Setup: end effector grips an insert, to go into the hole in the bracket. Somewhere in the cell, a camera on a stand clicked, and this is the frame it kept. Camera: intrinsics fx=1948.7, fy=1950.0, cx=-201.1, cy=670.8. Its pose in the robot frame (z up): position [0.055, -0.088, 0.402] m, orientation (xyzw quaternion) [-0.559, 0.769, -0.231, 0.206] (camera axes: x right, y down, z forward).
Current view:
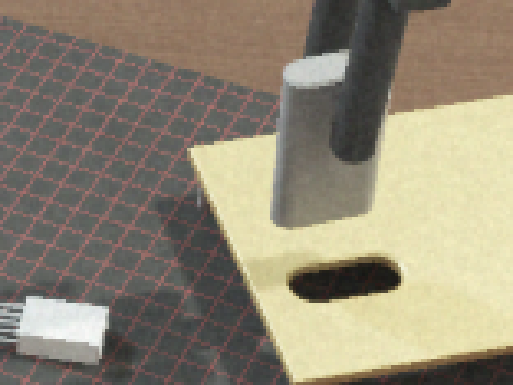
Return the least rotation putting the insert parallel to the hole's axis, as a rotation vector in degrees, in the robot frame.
[3, -2, 0]
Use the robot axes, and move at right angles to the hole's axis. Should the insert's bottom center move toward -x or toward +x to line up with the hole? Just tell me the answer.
-x
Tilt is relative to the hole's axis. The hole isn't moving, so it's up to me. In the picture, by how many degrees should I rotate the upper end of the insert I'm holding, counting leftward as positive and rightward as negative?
-3°
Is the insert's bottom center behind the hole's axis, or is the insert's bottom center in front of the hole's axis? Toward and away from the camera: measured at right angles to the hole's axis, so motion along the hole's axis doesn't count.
Behind
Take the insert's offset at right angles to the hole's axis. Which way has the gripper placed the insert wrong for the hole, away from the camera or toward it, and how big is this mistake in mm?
Away from the camera, 4 mm.
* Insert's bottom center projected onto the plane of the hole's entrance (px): [310, 262]
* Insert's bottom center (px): [321, 211]
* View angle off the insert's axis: 50°
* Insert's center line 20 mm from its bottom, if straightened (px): [333, 152]
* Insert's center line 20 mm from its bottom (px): [328, 152]
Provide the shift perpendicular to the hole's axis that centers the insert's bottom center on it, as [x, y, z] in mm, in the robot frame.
[-8.7, -6.5, 0.0]
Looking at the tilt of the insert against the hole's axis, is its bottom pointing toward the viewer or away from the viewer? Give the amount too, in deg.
0°
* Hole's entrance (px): [346, 276]
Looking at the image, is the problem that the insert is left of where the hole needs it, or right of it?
It's left of it.
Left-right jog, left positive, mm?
-10 mm
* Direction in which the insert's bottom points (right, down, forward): [0.11, 0.60, 0.79]
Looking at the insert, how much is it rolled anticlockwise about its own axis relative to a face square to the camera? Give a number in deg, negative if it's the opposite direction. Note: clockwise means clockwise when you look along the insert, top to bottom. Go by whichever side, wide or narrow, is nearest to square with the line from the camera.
24
